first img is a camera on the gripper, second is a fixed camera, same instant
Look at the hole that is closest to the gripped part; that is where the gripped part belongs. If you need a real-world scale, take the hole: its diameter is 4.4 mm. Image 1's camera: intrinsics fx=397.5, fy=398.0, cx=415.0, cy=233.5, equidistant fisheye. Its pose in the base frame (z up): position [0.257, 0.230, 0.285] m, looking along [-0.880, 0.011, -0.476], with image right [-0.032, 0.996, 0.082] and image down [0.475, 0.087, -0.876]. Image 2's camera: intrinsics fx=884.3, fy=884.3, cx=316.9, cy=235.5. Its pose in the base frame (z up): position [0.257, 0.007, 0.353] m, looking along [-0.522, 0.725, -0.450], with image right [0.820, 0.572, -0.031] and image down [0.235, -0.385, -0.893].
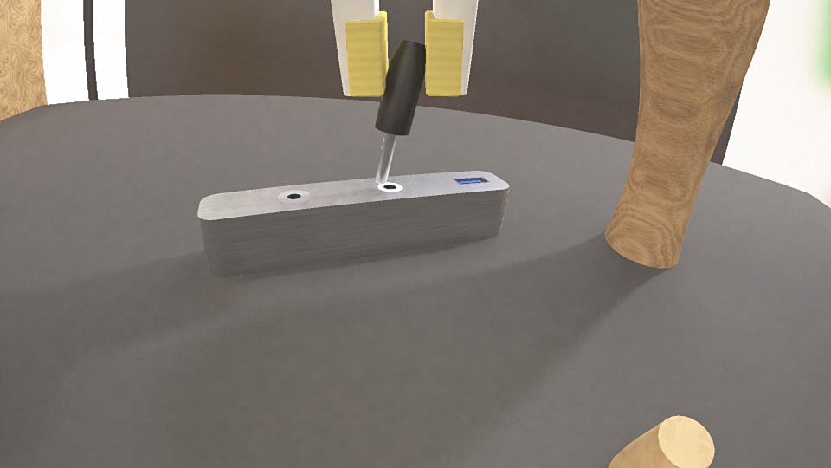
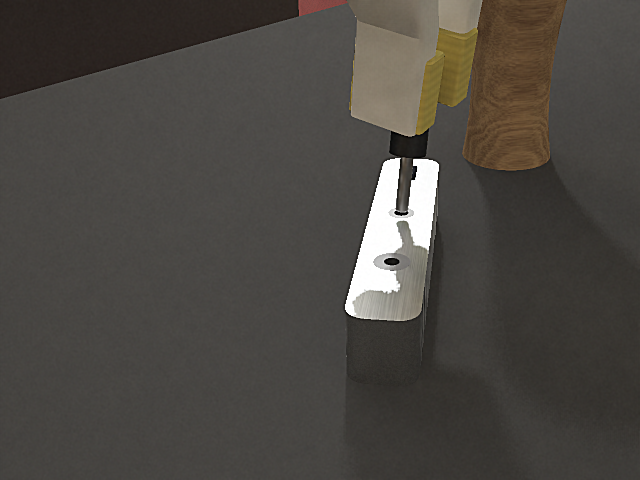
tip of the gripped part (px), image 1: (380, 181)
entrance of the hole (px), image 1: (389, 187)
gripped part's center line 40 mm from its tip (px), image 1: (409, 61)
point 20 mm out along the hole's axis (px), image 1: (393, 128)
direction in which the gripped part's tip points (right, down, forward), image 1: [-0.24, 0.85, 0.47]
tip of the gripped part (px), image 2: (401, 211)
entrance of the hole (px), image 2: (401, 212)
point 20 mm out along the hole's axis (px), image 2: (402, 152)
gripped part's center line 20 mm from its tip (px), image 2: (408, 146)
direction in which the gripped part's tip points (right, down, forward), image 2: [-0.07, 0.94, 0.33]
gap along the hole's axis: 2.3 mm
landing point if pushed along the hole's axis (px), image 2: (401, 217)
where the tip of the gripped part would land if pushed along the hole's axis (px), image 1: (379, 188)

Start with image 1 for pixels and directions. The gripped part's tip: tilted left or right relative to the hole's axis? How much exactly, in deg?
left, 9.2°

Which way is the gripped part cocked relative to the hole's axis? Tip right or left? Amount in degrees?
left, 9.2°

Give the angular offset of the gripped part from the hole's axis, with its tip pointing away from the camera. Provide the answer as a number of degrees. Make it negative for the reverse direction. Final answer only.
1.2

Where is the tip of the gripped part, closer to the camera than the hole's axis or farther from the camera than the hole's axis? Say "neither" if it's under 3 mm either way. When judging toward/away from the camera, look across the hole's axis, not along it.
neither

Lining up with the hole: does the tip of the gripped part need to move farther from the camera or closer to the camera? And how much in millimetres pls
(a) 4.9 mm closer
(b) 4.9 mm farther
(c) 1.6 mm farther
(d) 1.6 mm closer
c

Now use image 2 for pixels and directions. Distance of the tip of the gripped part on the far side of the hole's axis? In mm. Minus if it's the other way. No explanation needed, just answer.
-3.7
